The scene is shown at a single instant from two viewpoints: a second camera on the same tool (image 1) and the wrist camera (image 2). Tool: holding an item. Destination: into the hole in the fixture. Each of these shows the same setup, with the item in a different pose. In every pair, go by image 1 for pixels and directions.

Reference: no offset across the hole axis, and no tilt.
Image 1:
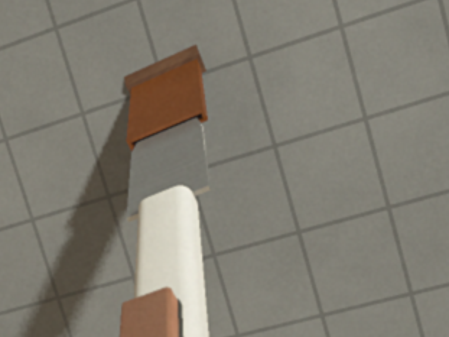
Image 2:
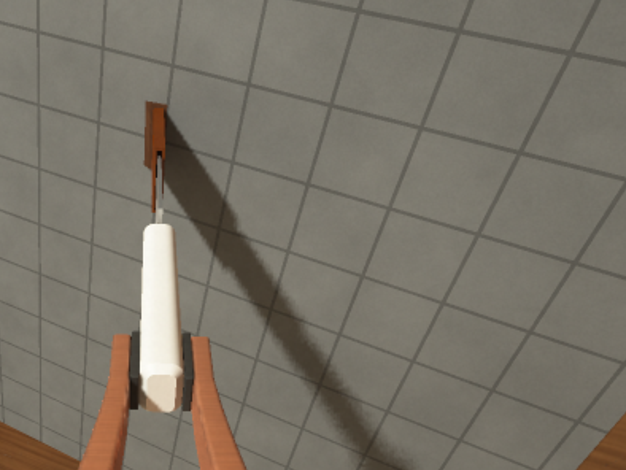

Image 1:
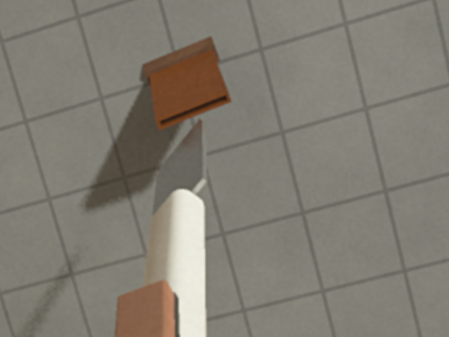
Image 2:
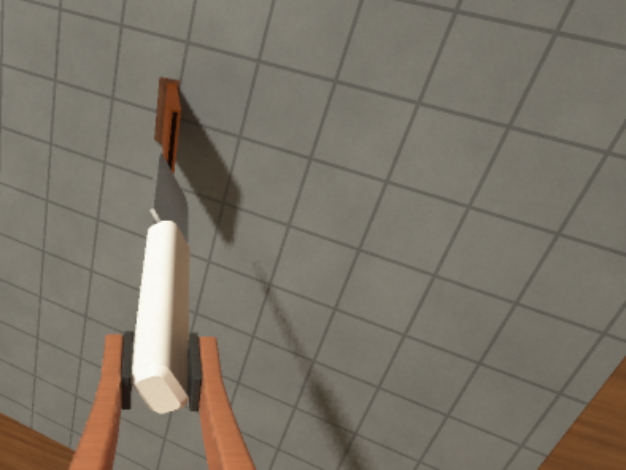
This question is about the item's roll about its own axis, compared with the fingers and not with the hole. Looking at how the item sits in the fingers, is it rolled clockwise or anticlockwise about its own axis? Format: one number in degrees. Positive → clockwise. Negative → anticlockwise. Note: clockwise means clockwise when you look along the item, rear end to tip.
-30
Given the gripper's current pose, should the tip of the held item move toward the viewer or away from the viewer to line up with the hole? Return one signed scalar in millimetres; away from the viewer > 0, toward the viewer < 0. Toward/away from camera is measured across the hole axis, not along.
-1.6
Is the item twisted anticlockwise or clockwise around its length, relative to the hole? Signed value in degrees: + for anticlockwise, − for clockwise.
+32
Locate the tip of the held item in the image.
[181, 143]
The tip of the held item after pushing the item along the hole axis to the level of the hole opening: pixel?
[176, 118]
